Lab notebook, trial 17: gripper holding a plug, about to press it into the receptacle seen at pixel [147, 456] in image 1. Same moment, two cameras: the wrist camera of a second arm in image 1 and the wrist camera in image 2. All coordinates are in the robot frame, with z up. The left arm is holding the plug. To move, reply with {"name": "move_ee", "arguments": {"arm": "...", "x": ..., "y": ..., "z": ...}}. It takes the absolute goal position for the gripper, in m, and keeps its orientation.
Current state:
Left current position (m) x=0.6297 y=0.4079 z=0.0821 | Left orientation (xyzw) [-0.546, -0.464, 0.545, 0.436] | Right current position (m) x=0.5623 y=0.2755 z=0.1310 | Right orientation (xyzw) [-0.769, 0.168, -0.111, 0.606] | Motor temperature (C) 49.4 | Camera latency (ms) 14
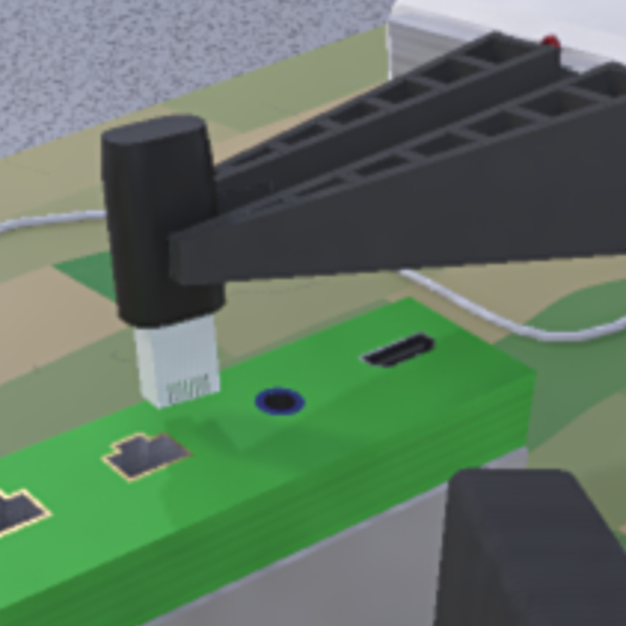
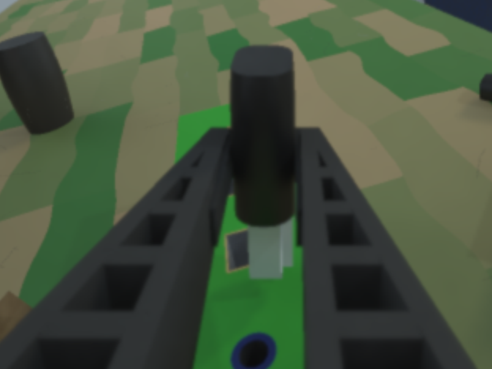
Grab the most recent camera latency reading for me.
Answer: 14 ms
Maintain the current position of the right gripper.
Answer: {"name": "move_ee", "arguments": {"arm": "right", "x": 0.5623, "y": 0.2755, "z": 0.1310}}
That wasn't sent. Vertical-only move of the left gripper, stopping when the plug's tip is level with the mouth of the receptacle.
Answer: {"name": "move_ee", "arguments": {"arm": "left", "x": 0.6297, "y": 0.4079, "z": 0.0771}}
